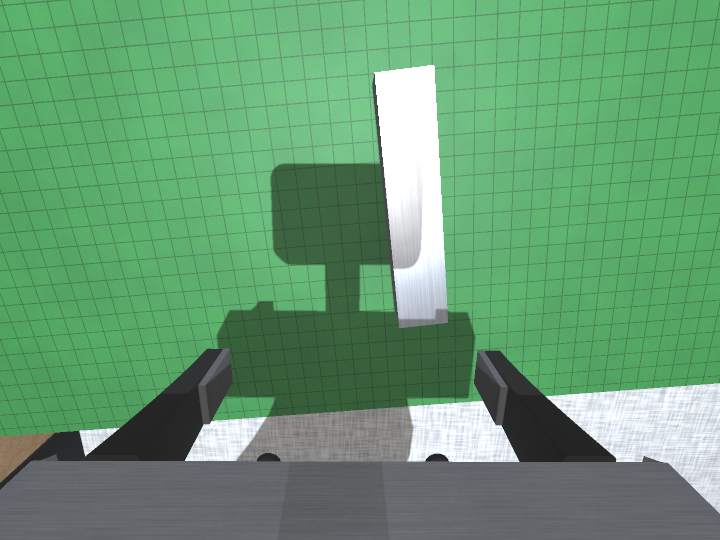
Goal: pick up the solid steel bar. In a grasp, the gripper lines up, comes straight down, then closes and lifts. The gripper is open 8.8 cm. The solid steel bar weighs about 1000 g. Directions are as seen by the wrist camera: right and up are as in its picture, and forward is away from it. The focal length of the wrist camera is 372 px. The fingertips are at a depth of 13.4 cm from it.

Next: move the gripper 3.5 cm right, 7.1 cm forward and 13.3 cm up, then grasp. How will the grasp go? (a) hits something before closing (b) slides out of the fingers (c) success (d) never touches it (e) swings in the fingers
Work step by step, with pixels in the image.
Open fingertips: [340, 90] and [499, 92]
Their height above the table: 1.5 cm
Way in: clear.
The fingers overlap it by 1.5 cm from their tips.
Width at the pads: 3.1 cm
Once gripped, the pads press on it head-on.
Weight: about 1000 g
Center of mass: [411, 206], 6.4 cm horizontally from the middle of where it's gripped
That's more twist than the pads can resist.
Answer: e

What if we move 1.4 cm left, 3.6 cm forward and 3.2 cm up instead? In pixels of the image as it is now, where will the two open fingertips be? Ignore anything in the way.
[228, 274] and [420, 276]

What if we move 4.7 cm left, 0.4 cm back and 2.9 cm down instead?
[93, 450] and [346, 451]

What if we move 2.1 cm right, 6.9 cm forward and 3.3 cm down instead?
[313, 393] and [474, 394]

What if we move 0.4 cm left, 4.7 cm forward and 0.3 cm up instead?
[257, 334] and [437, 335]
